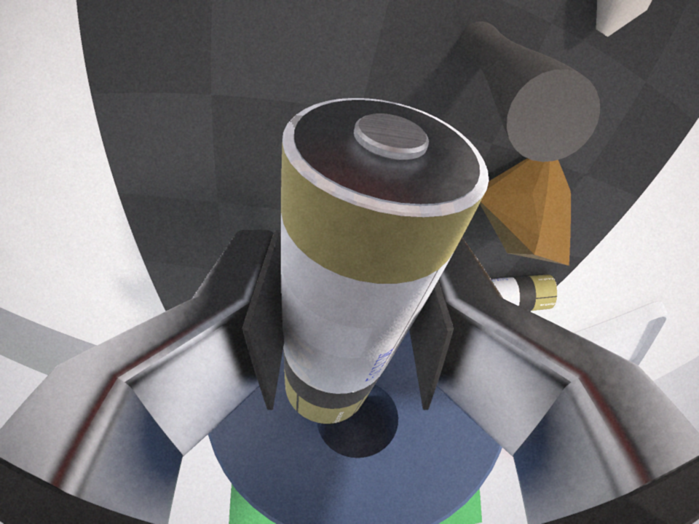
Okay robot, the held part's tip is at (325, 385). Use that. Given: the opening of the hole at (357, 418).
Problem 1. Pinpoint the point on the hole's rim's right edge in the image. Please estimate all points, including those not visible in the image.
(398, 417)
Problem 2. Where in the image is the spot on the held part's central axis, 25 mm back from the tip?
(336, 344)
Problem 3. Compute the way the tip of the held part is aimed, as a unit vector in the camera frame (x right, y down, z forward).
[-0.14, 0.63, 0.77]
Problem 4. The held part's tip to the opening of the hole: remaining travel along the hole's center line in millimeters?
Unclear when looking along the axis: about 0 to 9 mm. A side view would help.
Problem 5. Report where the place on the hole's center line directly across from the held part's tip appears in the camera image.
(358, 413)
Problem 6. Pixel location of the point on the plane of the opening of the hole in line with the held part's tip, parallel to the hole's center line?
(327, 391)
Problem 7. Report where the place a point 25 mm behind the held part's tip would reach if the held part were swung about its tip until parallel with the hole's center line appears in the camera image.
(318, 346)
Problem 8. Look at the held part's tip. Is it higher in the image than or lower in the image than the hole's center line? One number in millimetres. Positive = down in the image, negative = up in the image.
-7.6
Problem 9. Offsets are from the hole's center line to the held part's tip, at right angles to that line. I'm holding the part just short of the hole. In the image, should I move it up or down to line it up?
down
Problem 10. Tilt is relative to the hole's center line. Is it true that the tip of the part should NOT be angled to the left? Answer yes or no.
yes
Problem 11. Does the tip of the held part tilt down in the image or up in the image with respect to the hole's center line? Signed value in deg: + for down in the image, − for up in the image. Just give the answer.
1
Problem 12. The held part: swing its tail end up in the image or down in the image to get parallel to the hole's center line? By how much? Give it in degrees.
Down, 1°
